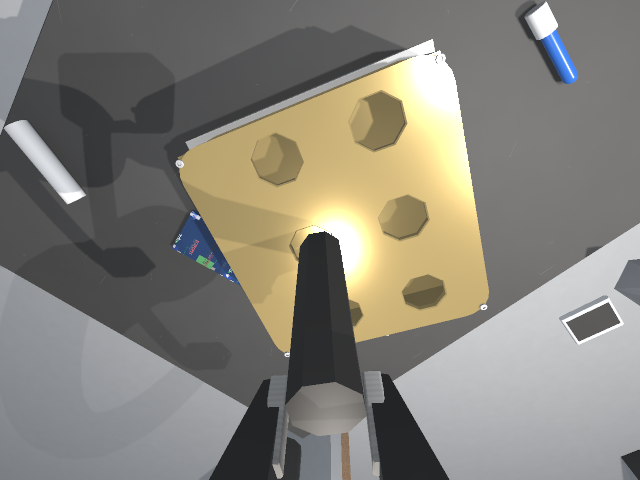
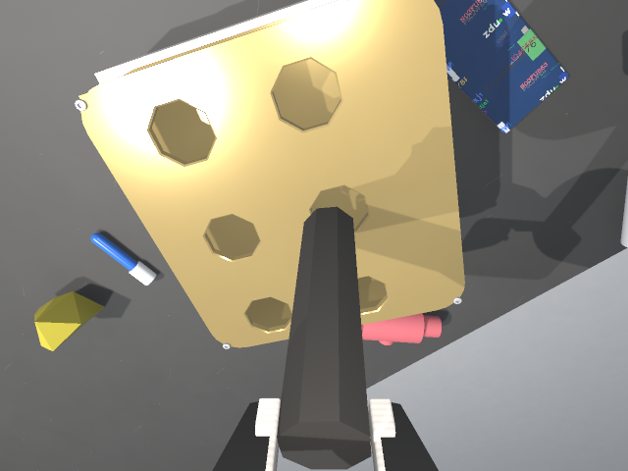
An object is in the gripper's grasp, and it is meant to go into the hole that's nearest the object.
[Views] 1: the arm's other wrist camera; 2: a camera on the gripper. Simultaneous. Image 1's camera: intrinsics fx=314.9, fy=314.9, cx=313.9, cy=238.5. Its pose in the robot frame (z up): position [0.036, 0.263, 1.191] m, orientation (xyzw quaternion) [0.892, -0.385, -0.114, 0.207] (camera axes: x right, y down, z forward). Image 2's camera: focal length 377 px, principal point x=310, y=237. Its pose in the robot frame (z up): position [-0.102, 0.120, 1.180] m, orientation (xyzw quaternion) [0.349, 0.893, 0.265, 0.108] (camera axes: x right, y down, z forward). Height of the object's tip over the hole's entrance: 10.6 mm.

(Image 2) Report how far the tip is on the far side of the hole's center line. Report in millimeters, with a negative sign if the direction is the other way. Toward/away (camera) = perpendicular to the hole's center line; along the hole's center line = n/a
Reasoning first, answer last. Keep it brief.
Image 2: tip at x=329, y=228, hole at x=339, y=212
Image 1: tip at x=320, y=249, hole at x=313, y=246
Let g be the gap along the axis, d the offset away from image 2's camera, and s the offset to the right in image 2
s ≈ -6.0 mm
In image 2 it looks 7.5 mm out along the axis: 0.49 g + 0.87 d + 0.03 s = 7.5
In image 1 it looks 1.4 mm out along the axis: 0.48 g - 0.84 d + 0.24 s = 1.4
Solving: g = 10.8 mm, d = 2.8 mm
Answer: 2.8
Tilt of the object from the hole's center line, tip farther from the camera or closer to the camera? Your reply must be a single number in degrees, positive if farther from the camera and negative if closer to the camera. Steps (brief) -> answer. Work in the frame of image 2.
Tip at x=329, y=228
50 mm back along its center line: x=327, y=296
If it were straight, that would be at x=333, y=294
The difference has a component of 1.0 px farther from the camera
At about 1.88 px/mm, that's 1.0 / 1.88 = 0.5 mm
Its tail end leans asin(0.5 / 50) = 1° that way, so its tip points closer to the camera
Answer: -1
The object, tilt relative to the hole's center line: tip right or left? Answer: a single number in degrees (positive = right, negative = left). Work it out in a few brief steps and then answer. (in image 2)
Tip at x=329, y=228
50 mm back along its center line: x=327, y=296
If it were straight, that would be at x=333, y=294
The difference has a component of 5.7 px left
At about 2.5 px/mm, that's 5.7 / 2.5 = 2.3 mm
Its tail end leans asin(2.3 / 50) = 3° that way, so its tip points right
Answer: 3
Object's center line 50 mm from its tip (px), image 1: x=322, y=298
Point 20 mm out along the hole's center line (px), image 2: x=341, y=233
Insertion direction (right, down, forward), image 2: [0.01, -0.55, 0.84]
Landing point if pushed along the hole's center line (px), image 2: x=328, y=218
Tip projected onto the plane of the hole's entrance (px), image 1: x=321, y=242
